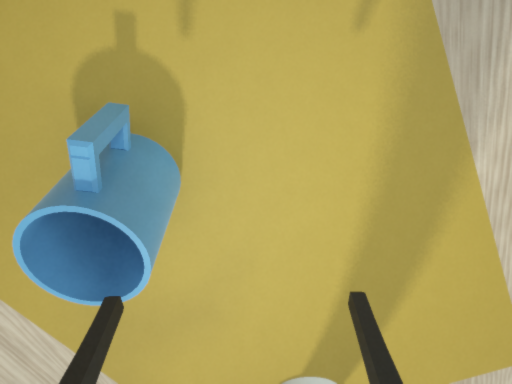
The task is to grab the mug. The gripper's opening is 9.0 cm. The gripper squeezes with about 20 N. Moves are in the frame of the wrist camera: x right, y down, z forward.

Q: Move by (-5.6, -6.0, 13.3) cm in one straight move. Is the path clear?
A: No

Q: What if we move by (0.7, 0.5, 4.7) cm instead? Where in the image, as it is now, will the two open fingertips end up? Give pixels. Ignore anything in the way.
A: (169, 282) and (338, 279)

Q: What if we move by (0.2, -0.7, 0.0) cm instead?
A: (126, 284) and (353, 280)

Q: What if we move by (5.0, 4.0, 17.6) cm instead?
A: (252, 284) and (352, 282)

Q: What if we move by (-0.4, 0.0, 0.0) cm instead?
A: (112, 301) and (338, 297)
